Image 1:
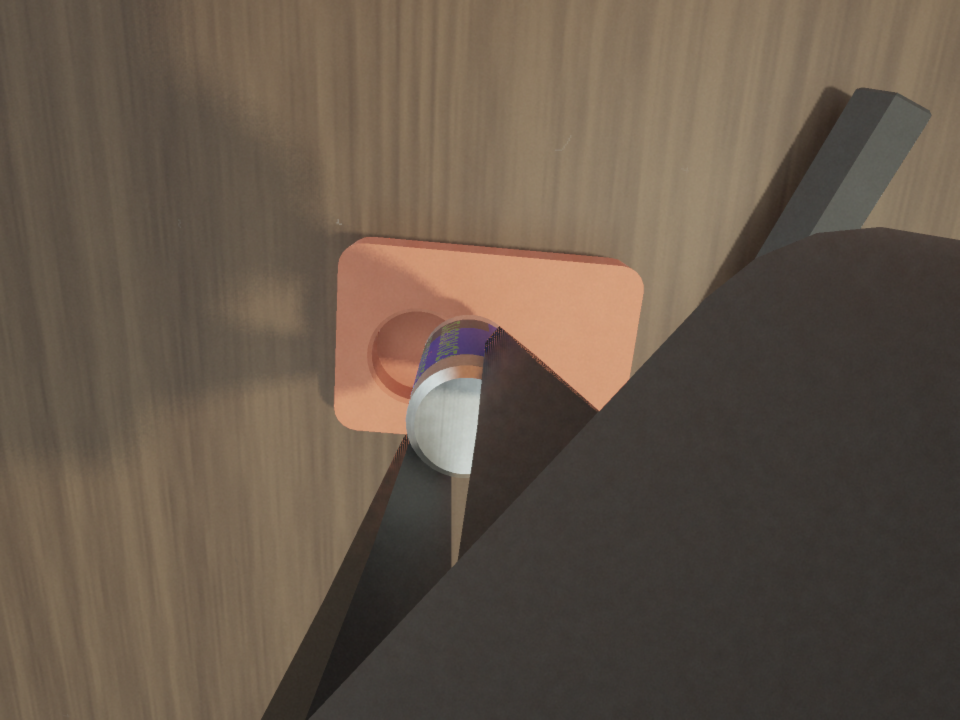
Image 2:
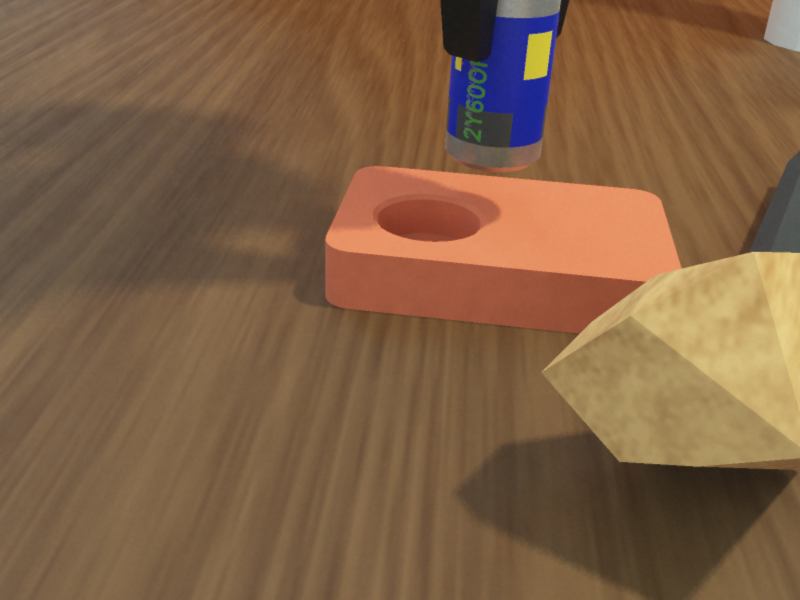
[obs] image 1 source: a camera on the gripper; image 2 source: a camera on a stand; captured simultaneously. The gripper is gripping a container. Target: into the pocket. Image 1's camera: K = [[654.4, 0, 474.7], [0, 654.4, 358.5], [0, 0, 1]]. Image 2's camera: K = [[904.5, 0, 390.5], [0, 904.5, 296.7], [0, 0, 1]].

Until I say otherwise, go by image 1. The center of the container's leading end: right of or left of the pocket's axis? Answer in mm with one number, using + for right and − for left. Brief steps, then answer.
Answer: Leading end at (468, 357), pocket at (417, 357)
Gap along the axis ≈ 16.6 mm
Pushed straight in, it lands at (469, 342)
Its miss has a component of 48.4 px right
Scale that way ≈ 3.25 px/mm
Offset = 48.4 / 3.25 = 14.9 mm
So: 14.9

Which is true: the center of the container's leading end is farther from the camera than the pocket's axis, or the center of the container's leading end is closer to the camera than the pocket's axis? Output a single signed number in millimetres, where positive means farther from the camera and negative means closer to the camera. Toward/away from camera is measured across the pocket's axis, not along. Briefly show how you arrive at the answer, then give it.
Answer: Image 1: leading end at (468, 357), pocket at (417, 357)
Image 2: leading end at (492, 156), pocket at (429, 216)
Let g be the gap along the axis, d the offset away from image 1's camera, and s the offset to the right in image 1
s ≈ 14.9 mm
In image 1 it looks -4.1 mm out along the axis: 0.3 g + 0.95 d - 0.12 s = -4.1
In image 2 it looks 17.3 mm out along the axis: 0.91 g - 0.41 d - 0.07 s = 17.3
Solving: g = 16.7 mm, d = -7.7 mm
So: -7.7

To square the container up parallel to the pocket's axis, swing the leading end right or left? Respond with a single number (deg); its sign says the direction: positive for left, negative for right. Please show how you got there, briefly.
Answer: Leading end at (468, 357)
50 mm back along its center line: (466, 426)
If it were straight, that would be at (466, 426)
The difference has a component of 0.0 px right
At about 4.76 px/mm, that's 0.0 / 4.76 = 0.0 mm
Its tail end leans asin(0.0 / 50) = 0° that way
So: 0
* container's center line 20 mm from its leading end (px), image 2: (499, 84)
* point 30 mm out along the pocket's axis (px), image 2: (436, 111)
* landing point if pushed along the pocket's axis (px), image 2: (486, 212)
